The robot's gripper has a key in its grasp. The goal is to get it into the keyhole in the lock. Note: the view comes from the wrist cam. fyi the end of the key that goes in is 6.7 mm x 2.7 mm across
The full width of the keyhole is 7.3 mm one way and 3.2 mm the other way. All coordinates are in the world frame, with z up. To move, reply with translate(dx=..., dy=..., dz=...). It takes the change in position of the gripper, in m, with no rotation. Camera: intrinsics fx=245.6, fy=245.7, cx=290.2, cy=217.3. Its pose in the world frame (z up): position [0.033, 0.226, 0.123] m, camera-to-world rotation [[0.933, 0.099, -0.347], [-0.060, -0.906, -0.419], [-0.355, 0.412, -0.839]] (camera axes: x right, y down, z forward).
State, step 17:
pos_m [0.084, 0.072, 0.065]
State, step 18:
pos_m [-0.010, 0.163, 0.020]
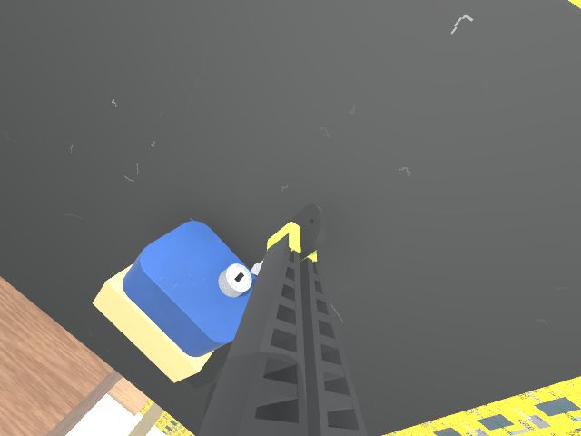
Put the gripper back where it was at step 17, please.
translate(dx=0.094, dy=-0.091, dz=0.045)
